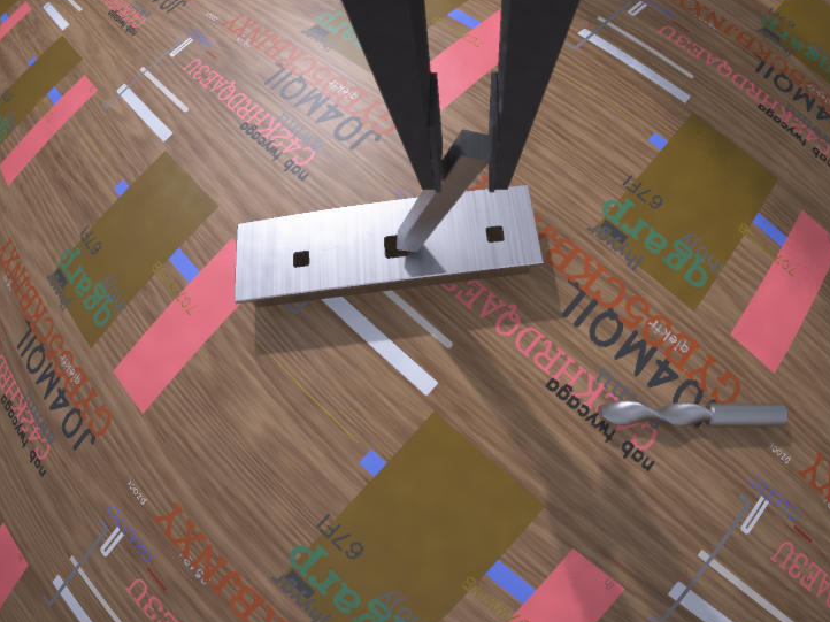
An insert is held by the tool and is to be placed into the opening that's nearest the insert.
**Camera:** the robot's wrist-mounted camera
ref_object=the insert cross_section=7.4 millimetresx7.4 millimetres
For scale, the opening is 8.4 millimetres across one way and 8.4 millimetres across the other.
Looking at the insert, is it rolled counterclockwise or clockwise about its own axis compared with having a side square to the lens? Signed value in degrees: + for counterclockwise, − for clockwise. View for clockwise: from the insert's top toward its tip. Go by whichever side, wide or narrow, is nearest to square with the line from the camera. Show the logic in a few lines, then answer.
Across its tip, its midline runs from (396, 239) to (418, 242)
Square to the camera, that would run from (398, 234) to (417, 246)
So it's rolled about 29° counterclockwise
So: +29
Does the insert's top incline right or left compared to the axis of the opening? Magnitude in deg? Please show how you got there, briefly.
Tip at (407, 240)
50 mm back along its center line: (458, 168)
If it were straight, that would be at (385, 155)
The difference has a component of 66.7 px right
At about 4.06 px/mm, that's 66.7 / 4.06 = 16.4 mm
Its top leans asin(16.4 / 50) = 19° that way, so its tip points left
So: right, 19°
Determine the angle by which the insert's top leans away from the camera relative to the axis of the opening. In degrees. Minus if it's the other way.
-9
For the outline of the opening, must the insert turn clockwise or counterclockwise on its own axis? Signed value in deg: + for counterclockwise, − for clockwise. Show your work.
Across its tip, its midline runs from (396, 239) to (418, 242)
Matched to the opening, that would run from (396, 240) to (418, 240)
So it's rolled about 7° clockwise
So: +7
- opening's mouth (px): (396, 245)
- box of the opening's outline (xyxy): [383, 233, 410, 259]
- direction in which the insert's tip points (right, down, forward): [-0.36, 0.25, 0.90]
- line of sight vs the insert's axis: 26°
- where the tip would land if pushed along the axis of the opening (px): (409, 245)
